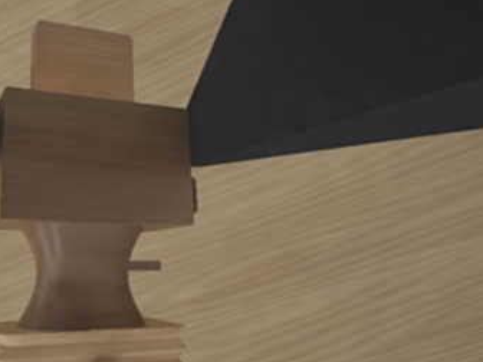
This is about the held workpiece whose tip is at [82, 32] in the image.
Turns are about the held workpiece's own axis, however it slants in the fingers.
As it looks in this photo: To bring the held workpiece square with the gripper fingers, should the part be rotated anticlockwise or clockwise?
Anticlockwise
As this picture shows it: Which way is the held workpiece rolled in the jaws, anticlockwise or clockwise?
Clockwise
